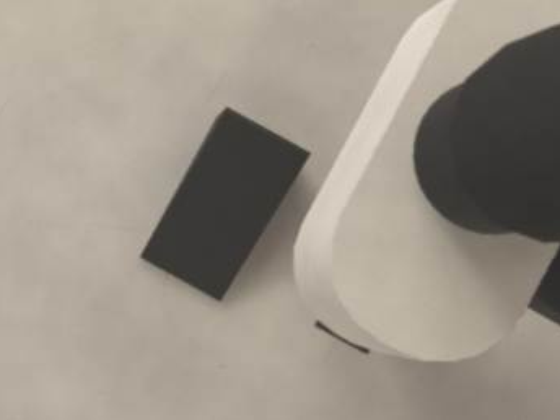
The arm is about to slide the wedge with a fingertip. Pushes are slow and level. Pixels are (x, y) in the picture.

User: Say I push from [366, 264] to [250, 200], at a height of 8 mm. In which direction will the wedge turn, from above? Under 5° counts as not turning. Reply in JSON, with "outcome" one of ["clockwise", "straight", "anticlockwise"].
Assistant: {"outcome": "straight"}
